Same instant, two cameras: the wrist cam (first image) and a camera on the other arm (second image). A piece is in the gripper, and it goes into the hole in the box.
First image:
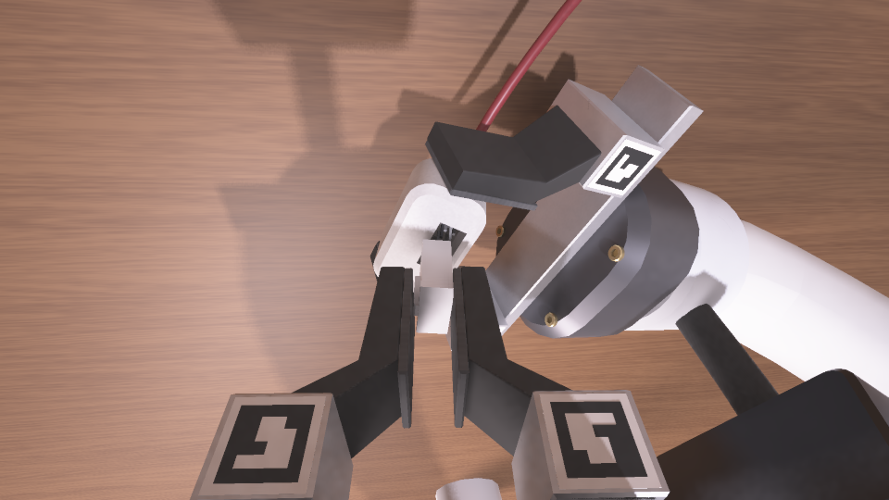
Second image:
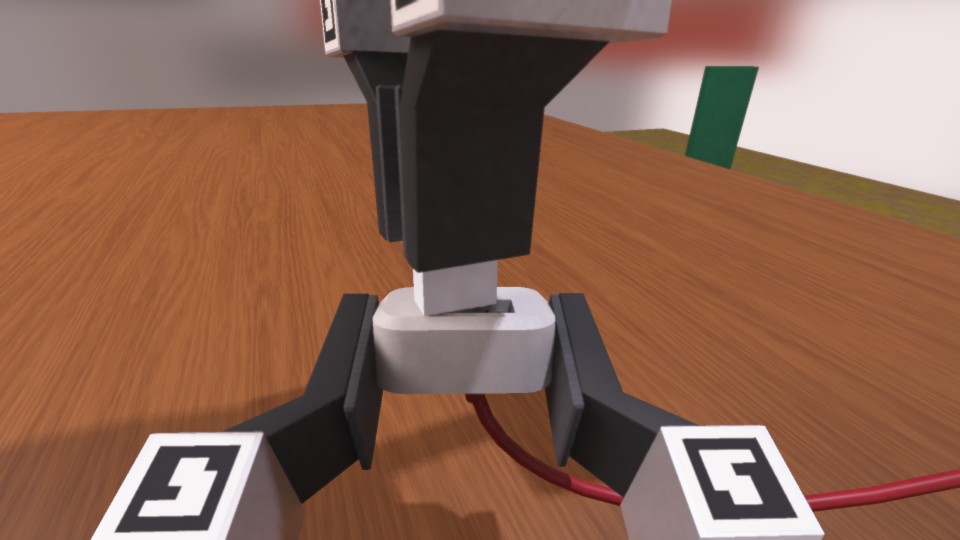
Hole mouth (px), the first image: (440, 248)
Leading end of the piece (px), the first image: (434, 260)
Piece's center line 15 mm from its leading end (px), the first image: (434, 301)
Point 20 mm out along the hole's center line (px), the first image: (435, 301)
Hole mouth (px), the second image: (475, 306)
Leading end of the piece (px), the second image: (455, 303)
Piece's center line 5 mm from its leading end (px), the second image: (455, 281)
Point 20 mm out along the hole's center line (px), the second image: (476, 211)
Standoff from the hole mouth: 1 mm
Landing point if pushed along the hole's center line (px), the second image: (455, 306)
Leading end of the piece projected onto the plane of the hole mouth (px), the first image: (434, 259)

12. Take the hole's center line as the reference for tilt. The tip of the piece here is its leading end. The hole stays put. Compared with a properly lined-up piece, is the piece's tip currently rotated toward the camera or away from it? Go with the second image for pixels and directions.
The tip is rotated 5° away from the camera.

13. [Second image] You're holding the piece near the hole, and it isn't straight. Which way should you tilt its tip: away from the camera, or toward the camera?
toward

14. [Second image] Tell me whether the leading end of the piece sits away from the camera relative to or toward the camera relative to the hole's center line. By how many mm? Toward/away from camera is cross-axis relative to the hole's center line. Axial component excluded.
0 mm

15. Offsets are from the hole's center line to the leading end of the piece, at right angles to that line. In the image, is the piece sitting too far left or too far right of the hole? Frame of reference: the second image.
Left

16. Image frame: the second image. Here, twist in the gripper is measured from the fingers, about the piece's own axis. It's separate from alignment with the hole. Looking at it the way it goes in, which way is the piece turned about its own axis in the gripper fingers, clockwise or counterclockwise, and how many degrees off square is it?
5° clockwise

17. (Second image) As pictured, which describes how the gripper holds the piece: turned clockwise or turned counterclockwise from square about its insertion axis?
It's held turned clockwise from square.

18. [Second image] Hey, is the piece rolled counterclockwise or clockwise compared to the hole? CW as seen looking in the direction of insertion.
Counterclockwise

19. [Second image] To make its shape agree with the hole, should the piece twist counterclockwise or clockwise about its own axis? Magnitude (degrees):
Clockwise, 20°

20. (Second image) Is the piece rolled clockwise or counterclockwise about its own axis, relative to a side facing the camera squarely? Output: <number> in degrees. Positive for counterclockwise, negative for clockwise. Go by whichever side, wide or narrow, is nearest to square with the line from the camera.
19
